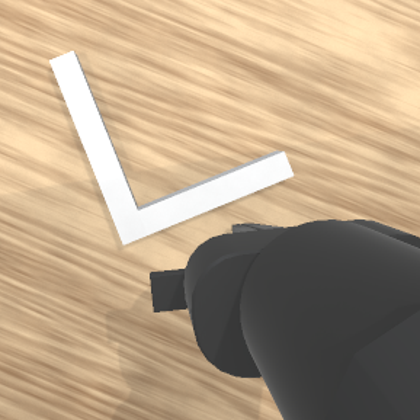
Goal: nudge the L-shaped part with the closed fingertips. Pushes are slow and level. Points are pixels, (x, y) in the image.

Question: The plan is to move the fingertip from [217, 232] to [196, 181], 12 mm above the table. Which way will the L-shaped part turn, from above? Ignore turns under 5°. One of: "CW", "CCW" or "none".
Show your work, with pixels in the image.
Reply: In the image, it goes mostly up.
The center of mass is at [150, 166].
The push's line passes right of the center of mass.
Pushing up, right of the center of mass, turns it counterclockwise.
Answer: CCW
